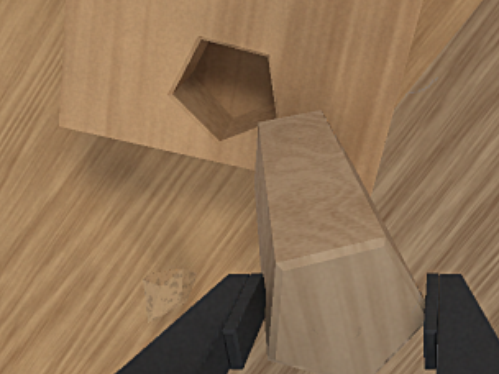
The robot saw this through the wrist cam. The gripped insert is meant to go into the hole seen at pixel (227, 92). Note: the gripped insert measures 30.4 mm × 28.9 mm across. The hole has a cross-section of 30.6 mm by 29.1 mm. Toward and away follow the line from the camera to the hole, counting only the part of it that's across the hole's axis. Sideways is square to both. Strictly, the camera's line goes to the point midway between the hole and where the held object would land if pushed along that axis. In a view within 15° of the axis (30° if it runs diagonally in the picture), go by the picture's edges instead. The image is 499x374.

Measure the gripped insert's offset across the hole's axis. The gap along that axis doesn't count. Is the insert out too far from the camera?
Yes

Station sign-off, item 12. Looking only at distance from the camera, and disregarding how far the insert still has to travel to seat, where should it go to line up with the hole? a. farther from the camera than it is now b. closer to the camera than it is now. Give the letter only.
b

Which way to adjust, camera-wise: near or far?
Near.

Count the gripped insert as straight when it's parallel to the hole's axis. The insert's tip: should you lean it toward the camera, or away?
toward

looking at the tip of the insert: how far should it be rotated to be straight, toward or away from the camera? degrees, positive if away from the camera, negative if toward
-7°

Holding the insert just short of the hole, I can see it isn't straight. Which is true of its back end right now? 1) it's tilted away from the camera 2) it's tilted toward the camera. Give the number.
2

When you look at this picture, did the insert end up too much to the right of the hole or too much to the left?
right

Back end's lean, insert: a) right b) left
a

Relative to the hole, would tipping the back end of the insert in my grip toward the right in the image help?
No

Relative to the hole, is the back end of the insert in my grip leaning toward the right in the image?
Yes

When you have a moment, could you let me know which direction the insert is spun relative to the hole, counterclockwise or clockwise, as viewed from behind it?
Counterclockwise

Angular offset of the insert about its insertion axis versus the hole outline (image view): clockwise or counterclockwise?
counterclockwise

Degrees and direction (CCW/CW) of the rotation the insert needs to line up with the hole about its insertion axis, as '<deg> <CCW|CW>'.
24 CW
